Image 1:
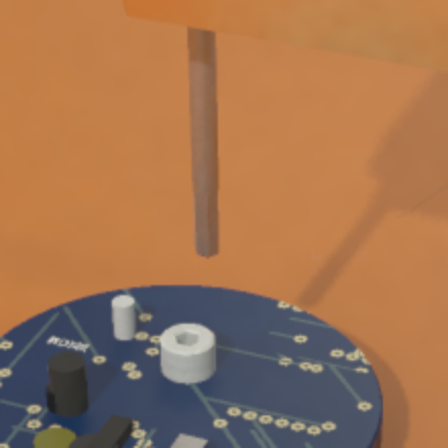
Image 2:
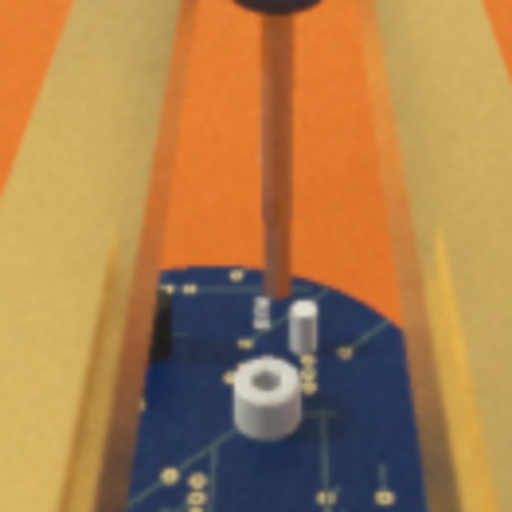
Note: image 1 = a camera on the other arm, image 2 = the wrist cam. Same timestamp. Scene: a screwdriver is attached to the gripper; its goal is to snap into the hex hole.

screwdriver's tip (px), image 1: (207, 251)
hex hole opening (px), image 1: (187, 337)
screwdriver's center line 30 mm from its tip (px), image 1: (202, 51)
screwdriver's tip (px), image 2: (277, 291)
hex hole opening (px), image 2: (267, 378)
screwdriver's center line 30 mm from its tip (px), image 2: (277, 57)
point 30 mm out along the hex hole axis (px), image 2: (266, 159)
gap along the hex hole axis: 14.4 mm
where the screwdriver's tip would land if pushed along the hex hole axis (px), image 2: (277, 395)
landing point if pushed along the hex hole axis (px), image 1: (209, 336)
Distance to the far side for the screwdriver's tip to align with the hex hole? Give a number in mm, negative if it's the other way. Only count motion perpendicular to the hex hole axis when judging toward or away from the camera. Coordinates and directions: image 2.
2.9
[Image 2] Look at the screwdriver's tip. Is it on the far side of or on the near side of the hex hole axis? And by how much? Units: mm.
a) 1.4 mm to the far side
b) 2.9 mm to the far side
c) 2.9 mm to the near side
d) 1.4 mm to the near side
c
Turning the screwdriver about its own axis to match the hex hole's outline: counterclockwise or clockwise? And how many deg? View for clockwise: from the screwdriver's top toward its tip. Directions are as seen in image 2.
Unclear from this view: probably between 8° clockwise and 22° counterclockwise. I'd look again from closer, or from another side.
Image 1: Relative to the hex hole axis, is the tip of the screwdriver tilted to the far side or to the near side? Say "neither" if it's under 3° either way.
neither
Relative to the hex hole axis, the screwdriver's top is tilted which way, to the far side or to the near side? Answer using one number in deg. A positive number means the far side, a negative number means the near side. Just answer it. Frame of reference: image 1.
0
